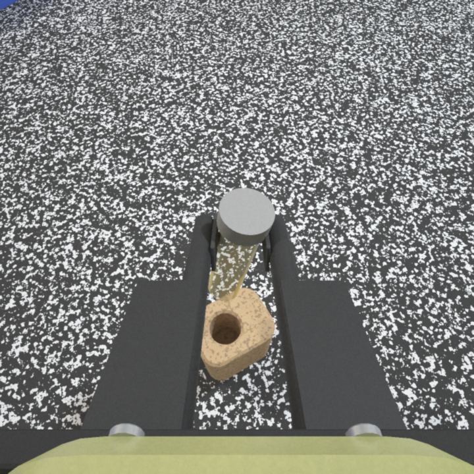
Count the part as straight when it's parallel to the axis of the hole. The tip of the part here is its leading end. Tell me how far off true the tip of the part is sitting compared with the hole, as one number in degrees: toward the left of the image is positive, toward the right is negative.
8.6°
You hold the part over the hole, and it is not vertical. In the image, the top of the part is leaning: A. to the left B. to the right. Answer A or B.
B
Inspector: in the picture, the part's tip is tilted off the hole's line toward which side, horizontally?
Left
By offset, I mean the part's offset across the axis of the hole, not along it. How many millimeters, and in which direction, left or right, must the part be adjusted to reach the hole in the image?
1.3 mm, left
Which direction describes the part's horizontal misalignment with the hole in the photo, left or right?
Right
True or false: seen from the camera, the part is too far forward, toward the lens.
False
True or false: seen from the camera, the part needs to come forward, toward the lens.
True
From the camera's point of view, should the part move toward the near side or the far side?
Toward the near side.
